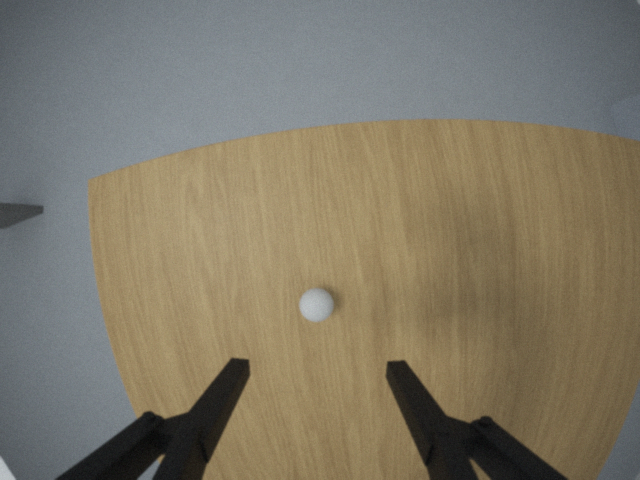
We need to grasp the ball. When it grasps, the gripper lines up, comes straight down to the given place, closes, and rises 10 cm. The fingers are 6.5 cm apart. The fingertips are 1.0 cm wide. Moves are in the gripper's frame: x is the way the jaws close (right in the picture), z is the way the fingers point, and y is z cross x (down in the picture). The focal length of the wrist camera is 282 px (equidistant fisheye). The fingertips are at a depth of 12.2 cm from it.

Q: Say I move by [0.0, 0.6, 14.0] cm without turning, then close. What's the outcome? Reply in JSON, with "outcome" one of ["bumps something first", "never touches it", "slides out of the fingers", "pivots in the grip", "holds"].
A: {"outcome": "slides out of the fingers"}

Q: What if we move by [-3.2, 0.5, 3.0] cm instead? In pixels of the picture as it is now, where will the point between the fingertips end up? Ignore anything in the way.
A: [262, 352]

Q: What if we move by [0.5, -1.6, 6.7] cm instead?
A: [326, 303]

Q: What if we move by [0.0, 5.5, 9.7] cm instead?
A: [317, 373]

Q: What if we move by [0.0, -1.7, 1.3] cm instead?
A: [318, 329]

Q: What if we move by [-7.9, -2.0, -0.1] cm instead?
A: [160, 320]

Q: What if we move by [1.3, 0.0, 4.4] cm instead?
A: [340, 338]

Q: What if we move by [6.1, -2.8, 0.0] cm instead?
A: [446, 311]

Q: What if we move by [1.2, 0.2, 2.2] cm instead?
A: [340, 355]
